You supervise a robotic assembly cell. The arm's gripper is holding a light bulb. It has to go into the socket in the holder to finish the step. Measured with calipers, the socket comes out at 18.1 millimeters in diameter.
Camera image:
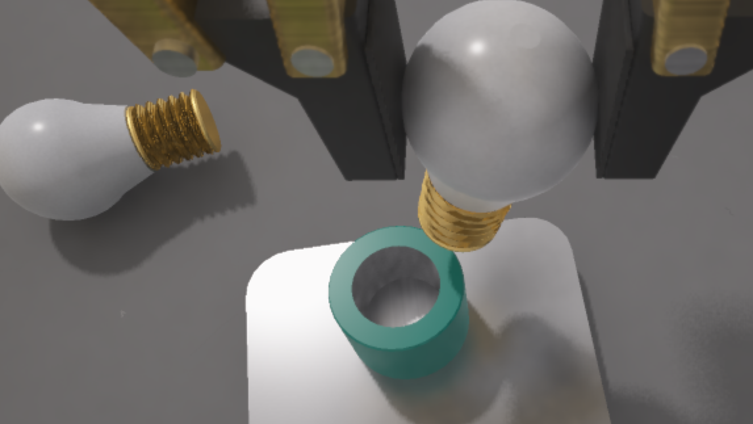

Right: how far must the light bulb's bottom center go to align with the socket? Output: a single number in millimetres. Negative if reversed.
-15.3
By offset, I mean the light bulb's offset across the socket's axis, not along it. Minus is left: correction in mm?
-15.3 mm
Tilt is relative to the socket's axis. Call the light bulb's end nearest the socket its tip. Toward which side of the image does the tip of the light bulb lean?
Left
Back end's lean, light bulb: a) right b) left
a
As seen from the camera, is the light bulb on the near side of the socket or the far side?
far
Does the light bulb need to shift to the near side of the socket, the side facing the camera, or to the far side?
near
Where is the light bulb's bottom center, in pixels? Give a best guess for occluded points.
(458,216)
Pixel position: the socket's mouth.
(396,285)
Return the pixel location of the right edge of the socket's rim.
(439,275)
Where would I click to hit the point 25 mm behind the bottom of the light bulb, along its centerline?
(485,144)
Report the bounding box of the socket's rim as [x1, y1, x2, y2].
[351, 245, 440, 327]
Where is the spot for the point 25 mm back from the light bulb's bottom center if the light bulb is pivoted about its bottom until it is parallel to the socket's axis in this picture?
(449,143)
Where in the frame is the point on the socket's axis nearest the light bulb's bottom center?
(388,264)
